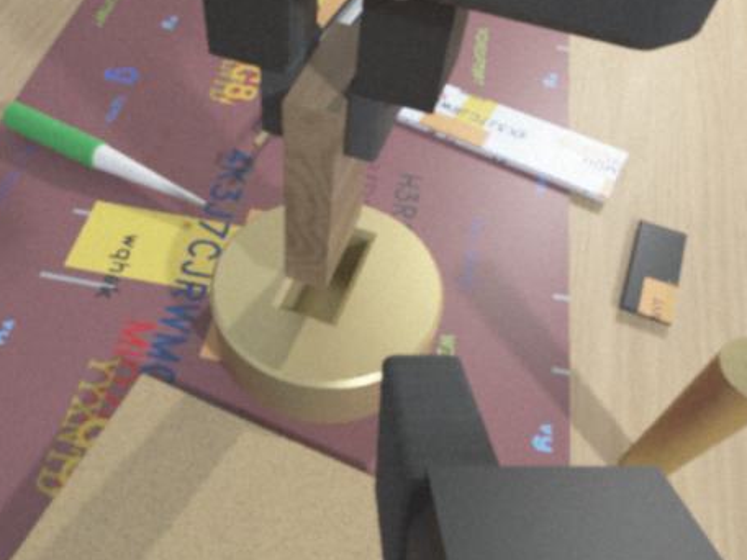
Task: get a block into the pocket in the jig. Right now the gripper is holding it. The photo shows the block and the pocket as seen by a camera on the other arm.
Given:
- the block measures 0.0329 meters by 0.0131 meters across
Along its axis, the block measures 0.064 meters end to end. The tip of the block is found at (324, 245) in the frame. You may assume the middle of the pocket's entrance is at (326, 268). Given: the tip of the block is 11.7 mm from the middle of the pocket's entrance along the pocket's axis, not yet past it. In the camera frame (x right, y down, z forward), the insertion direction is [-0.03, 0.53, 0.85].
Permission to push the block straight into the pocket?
Yes. It's lined up and straight, so slide it straight in.
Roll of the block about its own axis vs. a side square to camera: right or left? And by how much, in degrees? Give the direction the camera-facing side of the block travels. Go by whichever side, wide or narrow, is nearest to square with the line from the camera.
18° left
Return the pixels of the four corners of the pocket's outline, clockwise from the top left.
(321, 221), (370, 236), (331, 321), (279, 303)
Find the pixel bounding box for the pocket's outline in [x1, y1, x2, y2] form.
[279, 221, 370, 321]
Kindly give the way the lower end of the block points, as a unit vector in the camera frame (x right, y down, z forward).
[-0.03, 0.53, 0.85]
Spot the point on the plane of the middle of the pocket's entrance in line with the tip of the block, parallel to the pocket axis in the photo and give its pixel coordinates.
(322, 268)
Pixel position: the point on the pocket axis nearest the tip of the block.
(328, 245)
